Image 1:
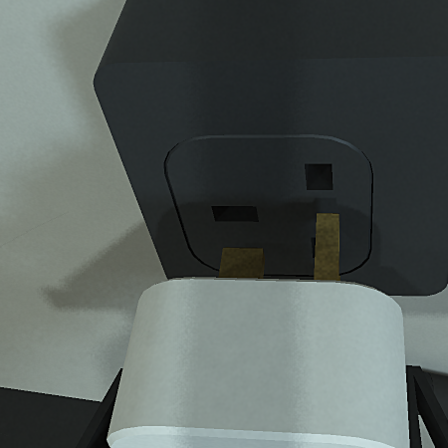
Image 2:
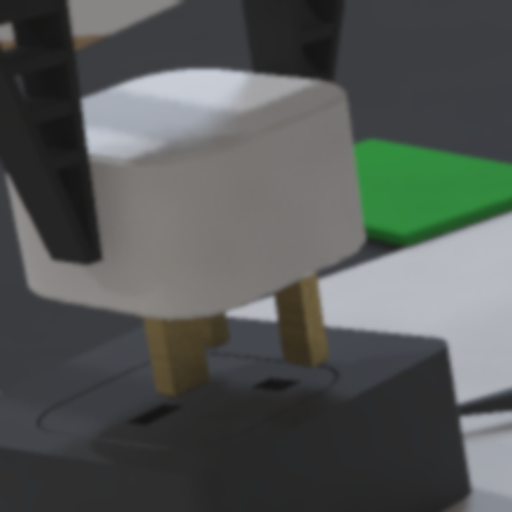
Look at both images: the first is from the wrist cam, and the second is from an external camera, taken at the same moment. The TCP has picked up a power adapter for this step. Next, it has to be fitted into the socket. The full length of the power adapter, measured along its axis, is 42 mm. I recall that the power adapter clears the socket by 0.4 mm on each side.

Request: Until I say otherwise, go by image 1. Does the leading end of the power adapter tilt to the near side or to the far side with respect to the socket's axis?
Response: near side
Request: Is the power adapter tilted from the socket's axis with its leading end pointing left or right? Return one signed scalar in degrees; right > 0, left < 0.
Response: -1
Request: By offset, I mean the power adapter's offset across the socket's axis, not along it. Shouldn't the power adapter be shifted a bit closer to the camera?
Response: Yes
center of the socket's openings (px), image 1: [272, 214]
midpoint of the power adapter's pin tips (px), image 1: [281, 252]
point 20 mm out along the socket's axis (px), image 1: [263, 304]
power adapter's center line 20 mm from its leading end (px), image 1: [273, 348]
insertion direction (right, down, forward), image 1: [0.08, -0.73, 0.68]
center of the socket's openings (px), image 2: [187, 398]
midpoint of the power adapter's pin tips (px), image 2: [216, 372]
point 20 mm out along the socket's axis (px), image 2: [161, 278]
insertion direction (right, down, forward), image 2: [0.15, 0.87, 0.48]
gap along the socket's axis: 4 mm
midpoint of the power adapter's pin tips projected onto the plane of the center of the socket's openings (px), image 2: [222, 398]
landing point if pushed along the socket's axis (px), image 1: [283, 234]
